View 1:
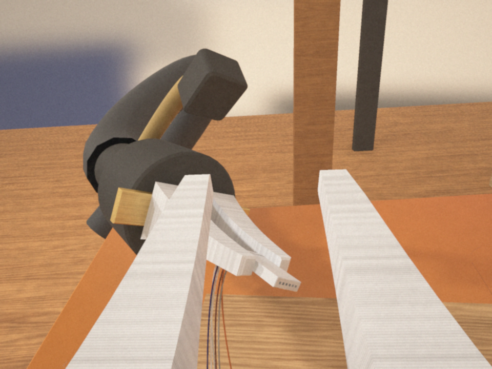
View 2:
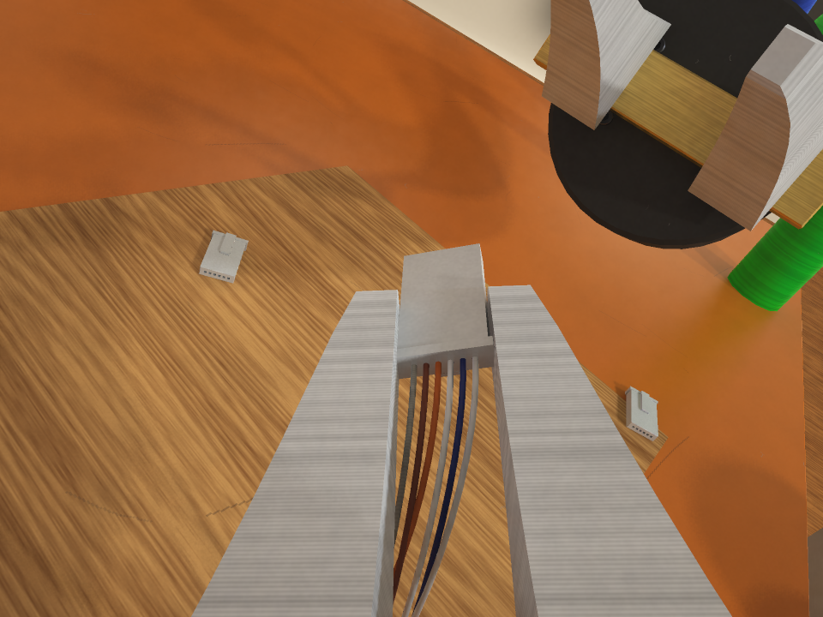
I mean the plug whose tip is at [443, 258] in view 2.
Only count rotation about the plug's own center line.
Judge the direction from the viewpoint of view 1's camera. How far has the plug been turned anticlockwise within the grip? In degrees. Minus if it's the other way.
-10
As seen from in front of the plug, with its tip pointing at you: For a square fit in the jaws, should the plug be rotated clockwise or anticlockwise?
Anticlockwise
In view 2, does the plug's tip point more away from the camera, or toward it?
Away
